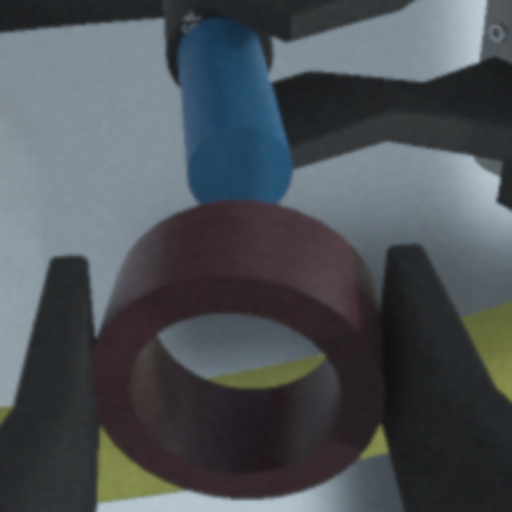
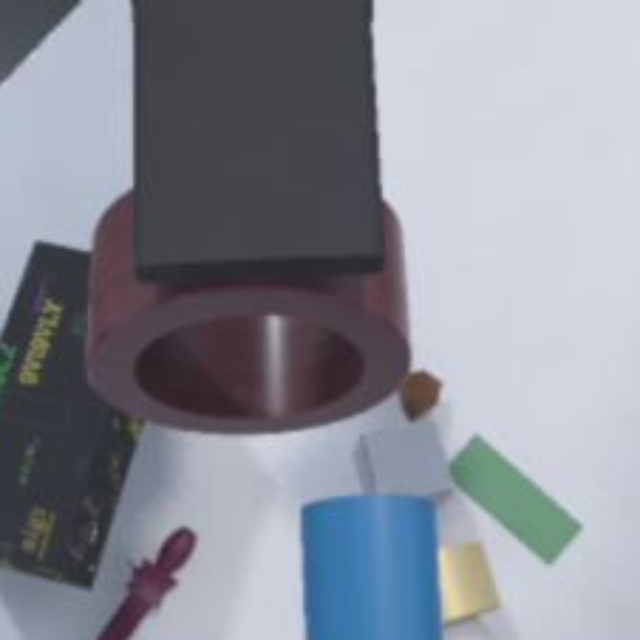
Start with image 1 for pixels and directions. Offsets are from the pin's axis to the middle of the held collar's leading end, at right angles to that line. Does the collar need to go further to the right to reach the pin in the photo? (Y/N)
Y
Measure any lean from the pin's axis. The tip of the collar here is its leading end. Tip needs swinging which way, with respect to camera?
Toward the camera.
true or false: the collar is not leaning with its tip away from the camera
false
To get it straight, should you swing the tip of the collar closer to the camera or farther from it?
closer
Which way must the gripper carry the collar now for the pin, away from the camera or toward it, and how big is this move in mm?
Toward the camera, 12 mm.
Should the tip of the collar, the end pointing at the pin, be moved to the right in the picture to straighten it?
No
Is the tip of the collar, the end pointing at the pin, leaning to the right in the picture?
Yes
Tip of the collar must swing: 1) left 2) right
1
